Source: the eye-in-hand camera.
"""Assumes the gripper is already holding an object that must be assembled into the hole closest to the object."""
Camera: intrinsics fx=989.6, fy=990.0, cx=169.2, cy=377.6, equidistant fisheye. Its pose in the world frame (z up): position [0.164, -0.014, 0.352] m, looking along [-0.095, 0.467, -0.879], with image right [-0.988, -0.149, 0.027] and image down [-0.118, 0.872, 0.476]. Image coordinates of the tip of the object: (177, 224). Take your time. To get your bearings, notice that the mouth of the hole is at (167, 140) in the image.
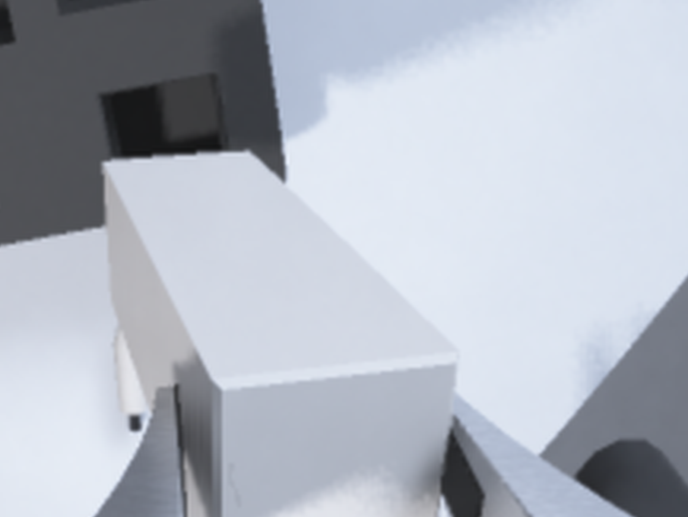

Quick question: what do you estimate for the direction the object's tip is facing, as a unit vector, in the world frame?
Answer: [0.15, 0.05, -0.99]
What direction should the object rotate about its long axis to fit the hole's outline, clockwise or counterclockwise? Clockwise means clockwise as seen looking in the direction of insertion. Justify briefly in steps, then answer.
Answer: Across its tip, its midline runs from (110, 230) to (243, 219)
Matched to the hole, that would run from (112, 239) to (242, 210)
So it's rolled about 8° clockwise
Answer: Counterclockwise
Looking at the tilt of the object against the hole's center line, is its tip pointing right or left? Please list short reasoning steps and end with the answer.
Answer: Tip at (177, 224)
50 mm back along its center line: (225, 300)
If it were straight, that would be at (186, 308)
The difference has a component of 39.0 px right
At about 4.99 px/mm, that's 39.0 / 4.99 = 7.8 mm
Its rear end leans asin(7.8 / 50) = 9° that way, so its tip points left
Answer: Left
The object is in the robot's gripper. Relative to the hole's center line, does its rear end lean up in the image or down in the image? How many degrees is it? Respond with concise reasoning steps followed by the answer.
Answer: Tip at (177, 224)
50 mm back along its center line: (225, 300)
If it were straight, that would be at (186, 308)
The difference has a component of 6.2 px up in the image
At about 4.56 px/mm, that's 6.2 / 4.56 = 1.4 mm
Its rear end leans asin(1.4 / 50) = 2° that way, so its tip points down in the image
Answer: Up, 2°
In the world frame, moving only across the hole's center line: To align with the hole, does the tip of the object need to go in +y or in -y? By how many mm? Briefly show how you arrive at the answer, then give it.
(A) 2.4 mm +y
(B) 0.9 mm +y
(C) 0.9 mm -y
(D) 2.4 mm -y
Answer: Move right ≈ -0.9 mm, along [-0.99, -0.15, 0.00]
Move down in the image ≈ -2.6 mm, along [-0.15, 0.99, 0.00]
y: -0.9 × -0.15 + -2.6 × 0.99 = -2.4 mm
Answer: D
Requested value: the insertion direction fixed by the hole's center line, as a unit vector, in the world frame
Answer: [0.00, 0.00, -1.00]
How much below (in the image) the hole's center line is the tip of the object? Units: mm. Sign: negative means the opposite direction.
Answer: 2.6
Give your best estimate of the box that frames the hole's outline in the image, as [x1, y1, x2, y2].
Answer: [99, 75, 232, 203]
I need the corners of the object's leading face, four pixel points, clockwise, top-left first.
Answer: (107, 164), (243, 154), (243, 281), (114, 293)
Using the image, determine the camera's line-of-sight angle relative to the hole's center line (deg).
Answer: 15°
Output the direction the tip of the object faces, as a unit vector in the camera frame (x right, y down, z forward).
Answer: [-0.18, -0.44, 0.88]
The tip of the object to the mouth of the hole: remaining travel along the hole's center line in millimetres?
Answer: Can't tell exactly when looking along the axis: roughly 61 to 93 mm. A side view would settle it.
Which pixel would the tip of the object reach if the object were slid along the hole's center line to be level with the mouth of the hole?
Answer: (169, 148)
